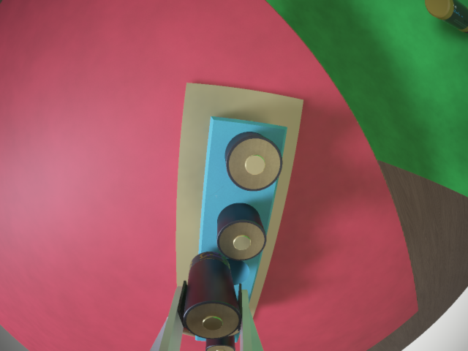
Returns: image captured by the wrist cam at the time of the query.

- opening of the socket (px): [230, 272]
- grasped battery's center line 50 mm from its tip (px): [212, 322]
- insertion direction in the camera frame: [-0.06, -0.28, 0.96]
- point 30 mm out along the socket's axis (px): [232, 305]
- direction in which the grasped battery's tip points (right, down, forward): [-0.12, -0.09, 0.99]
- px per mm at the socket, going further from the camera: 1.0
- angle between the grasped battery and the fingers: 20°
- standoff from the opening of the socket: 6.2 mm
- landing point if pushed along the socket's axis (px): [210, 262]
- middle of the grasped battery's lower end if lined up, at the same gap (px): [231, 278]
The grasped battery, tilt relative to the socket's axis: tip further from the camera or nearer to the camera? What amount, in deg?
further, 11°
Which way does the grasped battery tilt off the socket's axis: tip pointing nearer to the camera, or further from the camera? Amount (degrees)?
further, 11°
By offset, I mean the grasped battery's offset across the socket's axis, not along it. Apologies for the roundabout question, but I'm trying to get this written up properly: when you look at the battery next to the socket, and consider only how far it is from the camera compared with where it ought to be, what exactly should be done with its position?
Move it farther from the camera
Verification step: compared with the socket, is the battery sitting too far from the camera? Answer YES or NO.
NO
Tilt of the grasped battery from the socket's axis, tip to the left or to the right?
left
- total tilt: 11°
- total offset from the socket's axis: 16.9 mm
